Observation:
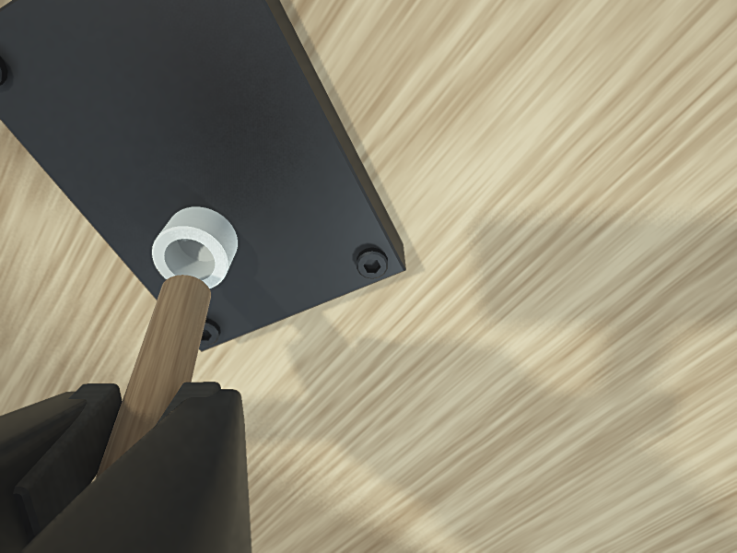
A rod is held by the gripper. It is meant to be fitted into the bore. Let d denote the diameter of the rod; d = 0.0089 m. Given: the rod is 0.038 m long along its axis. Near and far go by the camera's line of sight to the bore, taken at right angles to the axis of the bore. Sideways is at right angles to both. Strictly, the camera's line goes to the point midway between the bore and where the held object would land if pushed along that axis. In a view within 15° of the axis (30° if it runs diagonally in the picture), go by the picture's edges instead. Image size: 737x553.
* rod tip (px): [186, 292]
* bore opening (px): [189, 260]
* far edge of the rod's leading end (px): [177, 307]
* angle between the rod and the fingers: 22°
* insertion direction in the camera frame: [0.00, -0.54, 0.84]
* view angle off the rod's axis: 45°
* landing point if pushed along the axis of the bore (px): [194, 278]
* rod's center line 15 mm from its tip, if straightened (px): [158, 345]

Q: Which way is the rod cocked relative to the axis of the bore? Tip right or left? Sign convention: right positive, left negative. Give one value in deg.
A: -8

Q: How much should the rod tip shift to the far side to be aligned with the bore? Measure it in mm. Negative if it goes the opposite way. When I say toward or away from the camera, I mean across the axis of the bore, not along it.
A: -3.2

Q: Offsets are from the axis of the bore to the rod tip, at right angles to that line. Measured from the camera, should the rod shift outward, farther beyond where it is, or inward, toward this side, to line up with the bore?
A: Inward

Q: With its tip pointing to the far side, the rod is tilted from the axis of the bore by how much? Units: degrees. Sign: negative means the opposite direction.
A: -5

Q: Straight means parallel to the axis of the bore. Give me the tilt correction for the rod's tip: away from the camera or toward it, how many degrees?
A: Away from the camera, 5°
